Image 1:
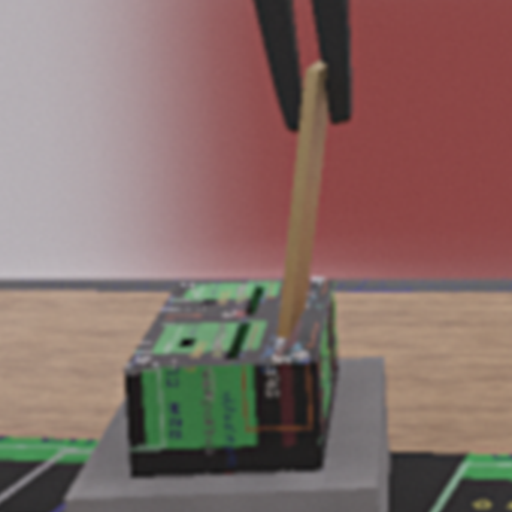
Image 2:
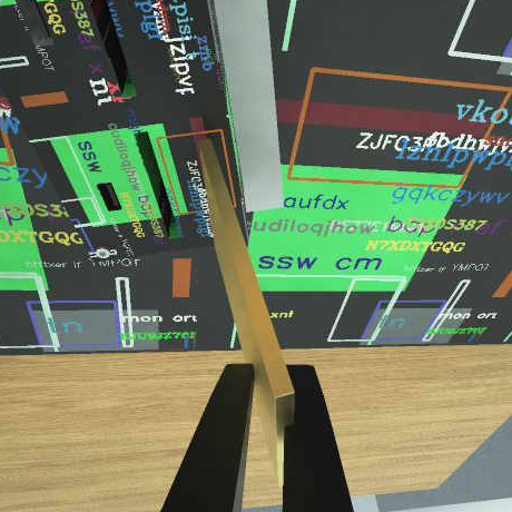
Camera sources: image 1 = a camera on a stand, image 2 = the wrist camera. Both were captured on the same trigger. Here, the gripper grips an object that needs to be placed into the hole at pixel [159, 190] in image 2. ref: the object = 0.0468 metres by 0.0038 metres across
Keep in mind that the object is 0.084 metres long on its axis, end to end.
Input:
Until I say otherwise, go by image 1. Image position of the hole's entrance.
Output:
(238, 340)

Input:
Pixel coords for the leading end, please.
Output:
(292, 321)

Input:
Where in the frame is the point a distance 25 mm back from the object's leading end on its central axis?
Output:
(300, 246)

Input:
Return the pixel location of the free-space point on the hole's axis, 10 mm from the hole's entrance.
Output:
(237, 310)

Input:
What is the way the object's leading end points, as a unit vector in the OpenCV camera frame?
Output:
[-0.11, 0.98, 0.13]

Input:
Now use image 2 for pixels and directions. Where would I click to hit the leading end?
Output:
(212, 197)

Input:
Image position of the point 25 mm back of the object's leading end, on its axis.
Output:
(228, 250)

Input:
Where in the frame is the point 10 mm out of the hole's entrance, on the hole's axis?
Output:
(157, 210)

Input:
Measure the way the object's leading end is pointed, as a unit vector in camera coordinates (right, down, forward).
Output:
[-0.28, -0.66, 0.70]

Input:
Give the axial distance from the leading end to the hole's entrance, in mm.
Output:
6

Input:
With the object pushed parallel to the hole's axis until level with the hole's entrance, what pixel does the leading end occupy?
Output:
(212, 186)

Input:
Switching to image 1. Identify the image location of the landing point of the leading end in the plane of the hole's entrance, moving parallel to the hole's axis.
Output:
(293, 339)

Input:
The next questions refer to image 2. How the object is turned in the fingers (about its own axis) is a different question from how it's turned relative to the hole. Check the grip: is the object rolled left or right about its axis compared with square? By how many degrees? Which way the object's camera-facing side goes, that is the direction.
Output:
0°

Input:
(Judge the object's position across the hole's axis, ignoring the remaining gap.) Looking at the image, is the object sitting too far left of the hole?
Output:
No

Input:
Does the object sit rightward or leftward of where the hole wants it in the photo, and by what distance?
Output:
Rightward, 18 mm

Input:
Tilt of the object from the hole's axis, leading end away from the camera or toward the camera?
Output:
away

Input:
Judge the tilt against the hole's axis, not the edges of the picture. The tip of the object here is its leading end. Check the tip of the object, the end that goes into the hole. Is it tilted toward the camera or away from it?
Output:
Away from it

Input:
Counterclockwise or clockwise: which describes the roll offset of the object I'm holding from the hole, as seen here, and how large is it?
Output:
Clockwise, 3°.

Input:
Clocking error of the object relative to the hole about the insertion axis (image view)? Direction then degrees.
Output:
CW 3 deg

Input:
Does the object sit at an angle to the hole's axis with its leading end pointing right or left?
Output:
left

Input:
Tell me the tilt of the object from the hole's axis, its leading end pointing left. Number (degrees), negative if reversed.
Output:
9

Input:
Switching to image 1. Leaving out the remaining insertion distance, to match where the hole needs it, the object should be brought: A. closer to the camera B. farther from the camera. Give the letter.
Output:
B
